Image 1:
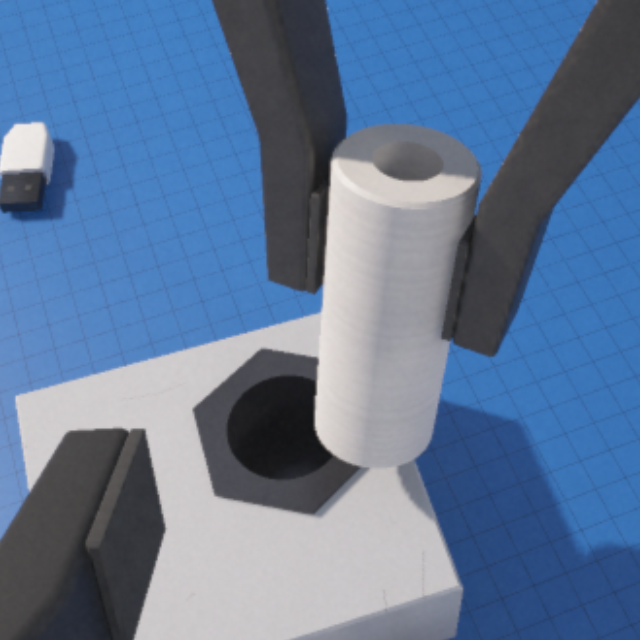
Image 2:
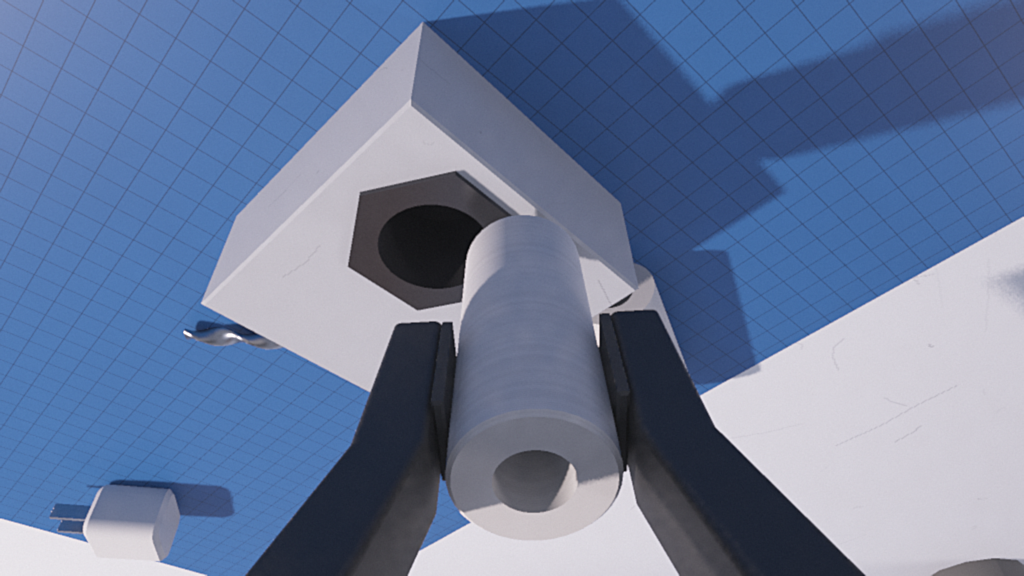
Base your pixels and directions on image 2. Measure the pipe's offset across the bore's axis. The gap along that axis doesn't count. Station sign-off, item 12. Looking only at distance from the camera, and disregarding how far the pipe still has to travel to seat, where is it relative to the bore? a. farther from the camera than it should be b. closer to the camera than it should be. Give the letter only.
b
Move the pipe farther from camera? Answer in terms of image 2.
Yes
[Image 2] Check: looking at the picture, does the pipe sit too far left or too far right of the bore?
Too far right
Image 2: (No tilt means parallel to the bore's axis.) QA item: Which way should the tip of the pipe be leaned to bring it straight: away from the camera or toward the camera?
The tip should be leaned 15.6° toward the camera.
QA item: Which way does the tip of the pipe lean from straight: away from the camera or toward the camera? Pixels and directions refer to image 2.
The tip leans 15.6° away from the camera.
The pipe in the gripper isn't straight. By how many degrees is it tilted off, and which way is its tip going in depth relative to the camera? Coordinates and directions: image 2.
15.6°, tip away from the camera
